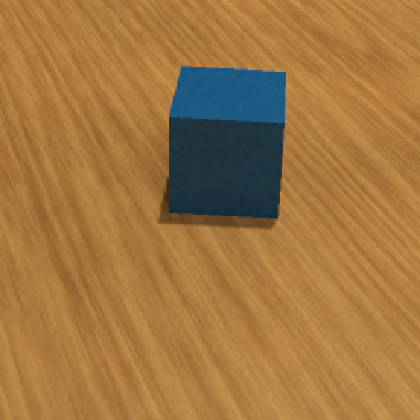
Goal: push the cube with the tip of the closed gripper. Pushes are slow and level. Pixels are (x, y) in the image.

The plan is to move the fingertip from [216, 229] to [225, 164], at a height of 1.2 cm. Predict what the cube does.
It slides along with almost no turn.
